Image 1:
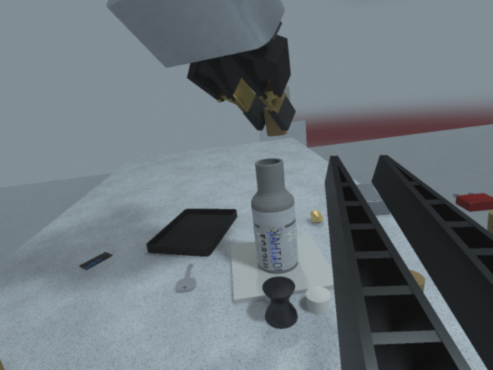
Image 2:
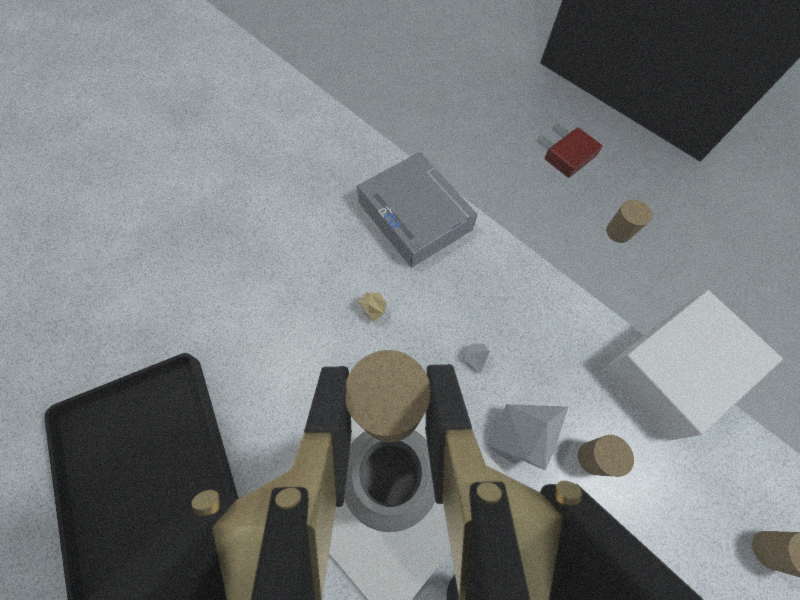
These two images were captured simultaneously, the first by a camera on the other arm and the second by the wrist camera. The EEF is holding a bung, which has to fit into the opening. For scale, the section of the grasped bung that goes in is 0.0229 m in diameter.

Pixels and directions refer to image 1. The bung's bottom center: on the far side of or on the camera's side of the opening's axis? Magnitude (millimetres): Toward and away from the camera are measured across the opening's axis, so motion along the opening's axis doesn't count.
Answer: far side, 15.3 mm
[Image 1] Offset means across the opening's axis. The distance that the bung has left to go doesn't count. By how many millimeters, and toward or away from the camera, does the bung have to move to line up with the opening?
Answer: 15.3 mm toward the camera.
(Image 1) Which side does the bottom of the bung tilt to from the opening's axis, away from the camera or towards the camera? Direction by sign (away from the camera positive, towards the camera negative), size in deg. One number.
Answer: -2
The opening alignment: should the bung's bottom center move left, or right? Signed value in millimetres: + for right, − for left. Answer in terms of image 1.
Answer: -11.2
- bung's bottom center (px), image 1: (277, 134)
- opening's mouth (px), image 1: (268, 161)
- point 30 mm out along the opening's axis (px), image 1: (266, 133)
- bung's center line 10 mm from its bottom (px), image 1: (276, 125)
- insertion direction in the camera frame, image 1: [0.11, 0.94, 0.32]
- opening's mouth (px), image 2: (390, 472)
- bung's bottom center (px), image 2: (390, 409)
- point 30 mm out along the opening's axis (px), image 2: (390, 468)
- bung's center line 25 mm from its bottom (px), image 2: (387, 393)
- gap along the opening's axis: 25.0 mm
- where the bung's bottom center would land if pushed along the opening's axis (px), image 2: (390, 420)
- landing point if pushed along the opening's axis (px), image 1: (279, 157)
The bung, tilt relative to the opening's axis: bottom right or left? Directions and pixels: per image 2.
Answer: right
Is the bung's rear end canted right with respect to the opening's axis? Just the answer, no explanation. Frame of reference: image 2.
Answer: no
